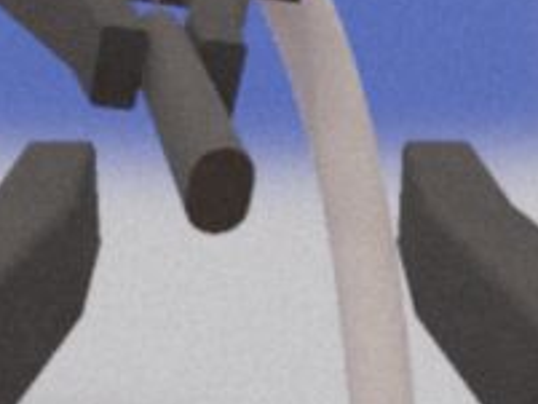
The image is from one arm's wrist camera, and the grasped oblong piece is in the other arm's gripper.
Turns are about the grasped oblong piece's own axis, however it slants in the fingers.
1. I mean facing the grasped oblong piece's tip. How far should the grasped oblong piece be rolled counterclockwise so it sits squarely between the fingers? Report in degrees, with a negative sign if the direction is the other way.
-2
